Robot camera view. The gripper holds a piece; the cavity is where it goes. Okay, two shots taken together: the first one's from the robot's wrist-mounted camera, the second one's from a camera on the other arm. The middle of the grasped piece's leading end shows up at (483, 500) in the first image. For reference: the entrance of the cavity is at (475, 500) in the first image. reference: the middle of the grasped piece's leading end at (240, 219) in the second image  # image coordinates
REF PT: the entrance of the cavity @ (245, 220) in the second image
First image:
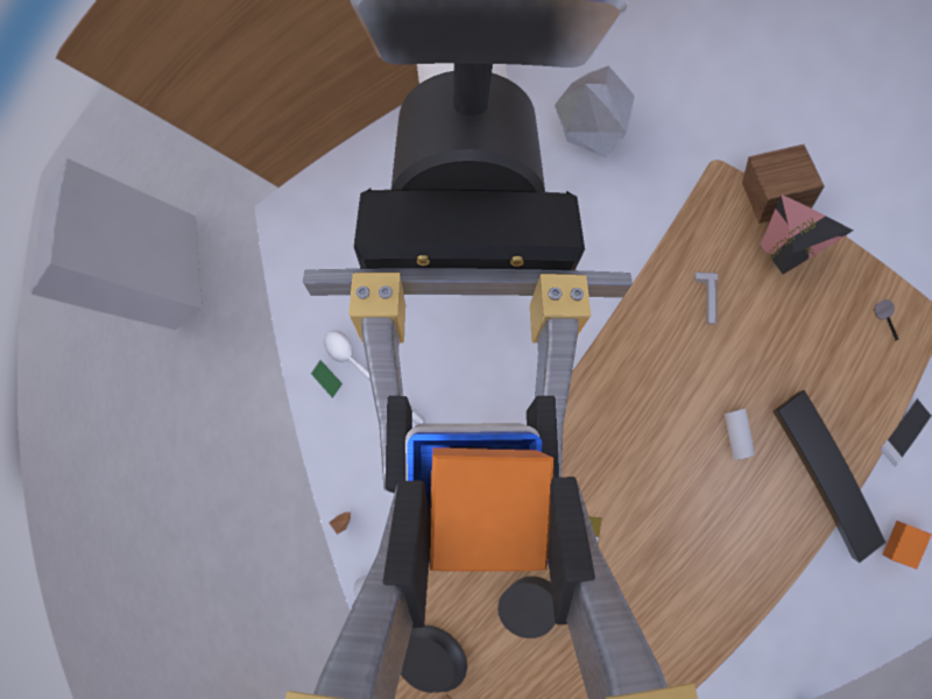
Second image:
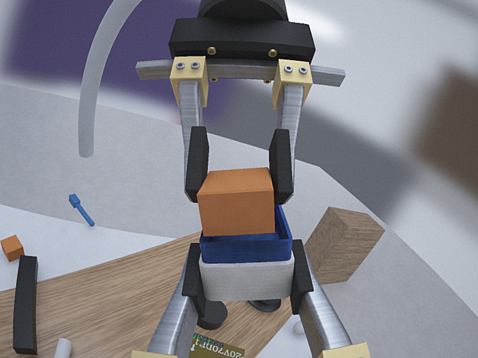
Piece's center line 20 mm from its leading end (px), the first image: (492, 516)
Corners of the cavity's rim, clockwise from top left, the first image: (418, 446), (530, 445), (529, 551), (420, 553)
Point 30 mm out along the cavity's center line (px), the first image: (482, 527)
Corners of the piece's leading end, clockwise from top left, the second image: (214, 208), (268, 204), (273, 233), (205, 236)
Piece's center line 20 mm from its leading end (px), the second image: (236, 179)
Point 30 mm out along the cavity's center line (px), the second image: (243, 158)
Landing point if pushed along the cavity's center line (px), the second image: (240, 221)
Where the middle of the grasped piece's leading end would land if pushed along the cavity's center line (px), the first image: (482, 499)

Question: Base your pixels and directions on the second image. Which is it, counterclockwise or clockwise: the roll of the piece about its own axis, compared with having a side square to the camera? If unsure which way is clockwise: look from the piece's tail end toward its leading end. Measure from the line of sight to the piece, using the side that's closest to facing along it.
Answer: Clockwise

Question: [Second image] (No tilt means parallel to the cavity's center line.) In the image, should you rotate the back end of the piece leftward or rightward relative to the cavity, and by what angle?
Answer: Rightward, 3°

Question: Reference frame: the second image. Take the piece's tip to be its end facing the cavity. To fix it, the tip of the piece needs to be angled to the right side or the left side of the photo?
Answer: It needs to be angled to the left side.

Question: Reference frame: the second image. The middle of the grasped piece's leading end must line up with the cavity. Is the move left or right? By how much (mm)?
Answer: Right, 2 mm

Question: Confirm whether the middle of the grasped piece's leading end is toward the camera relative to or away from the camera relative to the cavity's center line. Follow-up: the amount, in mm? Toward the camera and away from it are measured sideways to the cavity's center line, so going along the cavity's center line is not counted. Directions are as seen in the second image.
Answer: 0 mm

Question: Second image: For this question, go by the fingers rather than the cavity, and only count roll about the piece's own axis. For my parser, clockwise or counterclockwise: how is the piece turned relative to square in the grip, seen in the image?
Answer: clockwise

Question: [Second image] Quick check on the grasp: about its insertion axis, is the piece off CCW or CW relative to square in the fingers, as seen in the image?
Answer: CW

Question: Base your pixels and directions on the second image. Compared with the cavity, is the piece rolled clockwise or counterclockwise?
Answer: Clockwise

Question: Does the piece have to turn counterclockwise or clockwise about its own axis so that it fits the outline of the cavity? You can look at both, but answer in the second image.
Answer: Counterclockwise

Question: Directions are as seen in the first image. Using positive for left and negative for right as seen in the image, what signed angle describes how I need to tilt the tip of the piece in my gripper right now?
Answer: -3°
